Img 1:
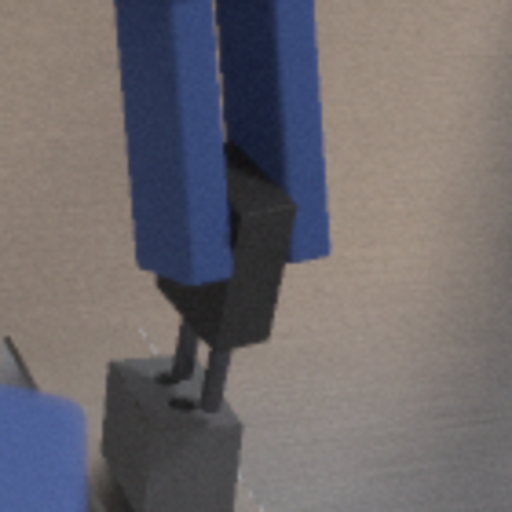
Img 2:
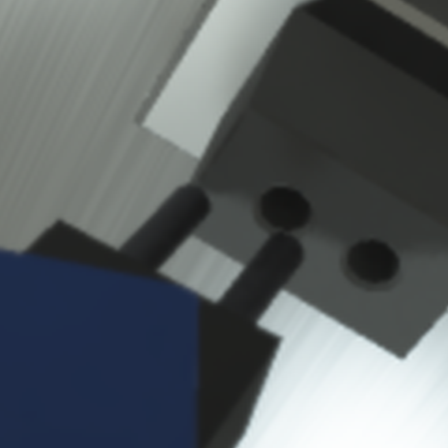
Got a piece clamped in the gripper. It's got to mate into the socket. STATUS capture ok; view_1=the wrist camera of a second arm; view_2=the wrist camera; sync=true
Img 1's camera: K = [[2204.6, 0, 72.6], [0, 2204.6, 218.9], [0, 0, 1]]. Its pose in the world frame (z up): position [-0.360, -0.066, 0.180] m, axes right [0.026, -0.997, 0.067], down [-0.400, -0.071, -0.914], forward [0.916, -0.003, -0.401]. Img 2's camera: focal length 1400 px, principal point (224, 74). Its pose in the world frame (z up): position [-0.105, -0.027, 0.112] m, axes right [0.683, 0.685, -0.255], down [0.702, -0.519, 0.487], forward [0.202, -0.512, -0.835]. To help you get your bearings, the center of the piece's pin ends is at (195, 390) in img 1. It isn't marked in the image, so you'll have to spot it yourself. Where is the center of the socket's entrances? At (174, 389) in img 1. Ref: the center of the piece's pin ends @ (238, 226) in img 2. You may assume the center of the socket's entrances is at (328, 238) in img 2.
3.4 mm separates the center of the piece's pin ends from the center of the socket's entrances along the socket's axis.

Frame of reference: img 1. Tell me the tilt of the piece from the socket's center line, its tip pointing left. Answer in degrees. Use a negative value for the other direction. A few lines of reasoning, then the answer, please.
Tip at (195, 390)
30 mm back along its center line: (228, 221)
If it were straight, that would be at (214, 202)
The difference has a component of 15.5 px right
At about 7.19 px/mm, that's 15.5 / 7.19 = 2.2 mm
Its tail end leans asin(2.2 / 30) = 4° that way, so its tip points left
Answer: 4

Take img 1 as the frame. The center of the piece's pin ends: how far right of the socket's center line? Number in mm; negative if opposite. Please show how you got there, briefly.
Tip at (195, 390), socket at (174, 389)
Gap along the axis ≈ 3.4 mm
Pushed straight in, it lands at (193, 411)
Its miss has a component of 21.4 px right
Scale that way ≈ 6.77 px/mm
Offset = 21.4 / 6.77 = 3.2 mm
Answer: 3.2

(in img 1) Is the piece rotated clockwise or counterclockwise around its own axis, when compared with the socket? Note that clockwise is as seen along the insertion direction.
counterclockwise

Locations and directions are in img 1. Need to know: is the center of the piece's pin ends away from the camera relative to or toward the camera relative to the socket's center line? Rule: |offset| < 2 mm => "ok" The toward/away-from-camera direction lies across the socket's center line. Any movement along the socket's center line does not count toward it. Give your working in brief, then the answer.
Img 1: tip at (195, 390), socket at (174, 389)
Img 2: tip at (238, 226), socket at (328, 238)
Let g be the gap along the axis, d the offset away from img 1's camera, and s the offset to the right in img 1
s ≈ 3.2 mm
In img 1 it looks 0.2 mm out along the axis: 0.88 g + 0.47 d = 0.2
In img 2 it looks -6.7 mm across the axis (right is positive): 0.8 d - 0.6 s = -6.7
Solving: g = 3.4 mm, d = -6.0 mm
Answer: toward

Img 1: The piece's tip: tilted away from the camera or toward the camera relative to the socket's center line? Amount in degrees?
away, 10°

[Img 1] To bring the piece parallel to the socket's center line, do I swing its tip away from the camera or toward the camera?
toward
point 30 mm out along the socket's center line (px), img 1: (192, 205)
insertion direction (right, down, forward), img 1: [-0.07, 0.91, 0.40]
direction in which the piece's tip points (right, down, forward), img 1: [-0.12, 0.82, 0.56]
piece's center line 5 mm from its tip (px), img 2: (210, 258)
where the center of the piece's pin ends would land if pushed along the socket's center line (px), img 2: (249, 200)
